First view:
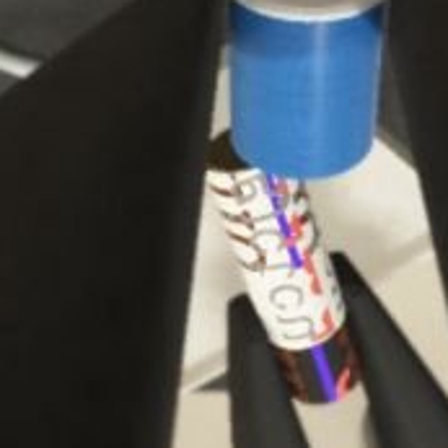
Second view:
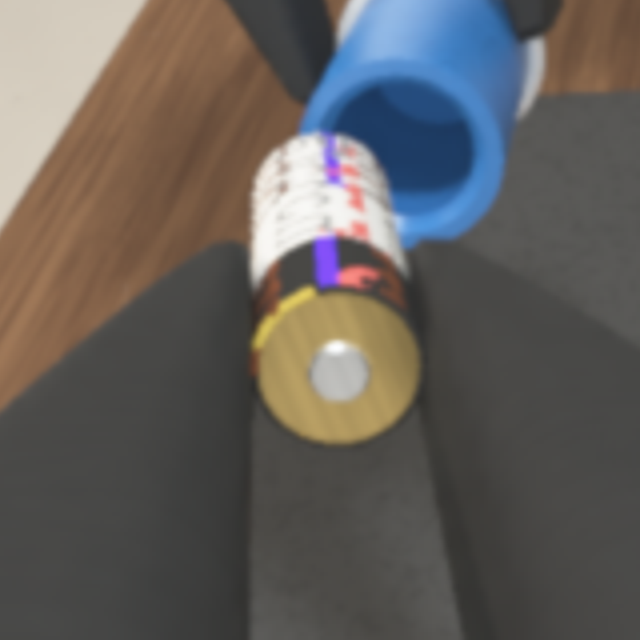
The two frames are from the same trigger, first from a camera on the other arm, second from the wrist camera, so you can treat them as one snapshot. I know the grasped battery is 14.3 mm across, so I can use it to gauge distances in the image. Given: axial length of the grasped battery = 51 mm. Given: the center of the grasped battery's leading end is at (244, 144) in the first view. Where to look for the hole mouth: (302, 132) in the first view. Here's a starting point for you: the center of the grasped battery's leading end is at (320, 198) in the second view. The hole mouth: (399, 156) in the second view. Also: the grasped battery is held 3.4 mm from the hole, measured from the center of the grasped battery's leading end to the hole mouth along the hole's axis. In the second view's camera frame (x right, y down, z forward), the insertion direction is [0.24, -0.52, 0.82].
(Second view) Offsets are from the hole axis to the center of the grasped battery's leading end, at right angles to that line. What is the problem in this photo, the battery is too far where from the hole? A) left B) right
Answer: A
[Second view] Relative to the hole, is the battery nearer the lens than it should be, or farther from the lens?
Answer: Farther
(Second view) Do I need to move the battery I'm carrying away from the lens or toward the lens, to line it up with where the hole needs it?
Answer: I need to move it toward the lens.
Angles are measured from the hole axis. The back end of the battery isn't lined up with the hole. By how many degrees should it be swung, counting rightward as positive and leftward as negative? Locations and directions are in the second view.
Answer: -9°
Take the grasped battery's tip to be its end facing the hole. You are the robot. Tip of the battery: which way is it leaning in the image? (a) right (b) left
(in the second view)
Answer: b
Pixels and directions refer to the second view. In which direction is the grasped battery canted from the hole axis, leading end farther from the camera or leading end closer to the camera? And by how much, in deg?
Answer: 15° farther
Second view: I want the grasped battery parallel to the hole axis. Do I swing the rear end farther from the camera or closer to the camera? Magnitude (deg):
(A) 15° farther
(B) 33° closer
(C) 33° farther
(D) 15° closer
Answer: A
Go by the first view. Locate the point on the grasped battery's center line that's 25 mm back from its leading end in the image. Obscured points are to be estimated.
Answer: (286, 266)
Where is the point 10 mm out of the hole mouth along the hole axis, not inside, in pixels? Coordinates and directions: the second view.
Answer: (383, 197)
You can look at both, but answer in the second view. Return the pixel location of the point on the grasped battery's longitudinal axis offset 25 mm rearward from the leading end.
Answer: (328, 271)
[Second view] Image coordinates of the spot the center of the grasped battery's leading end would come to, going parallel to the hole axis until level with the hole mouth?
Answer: (327, 185)
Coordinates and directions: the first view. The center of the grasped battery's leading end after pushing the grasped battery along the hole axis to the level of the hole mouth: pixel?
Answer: (244, 127)
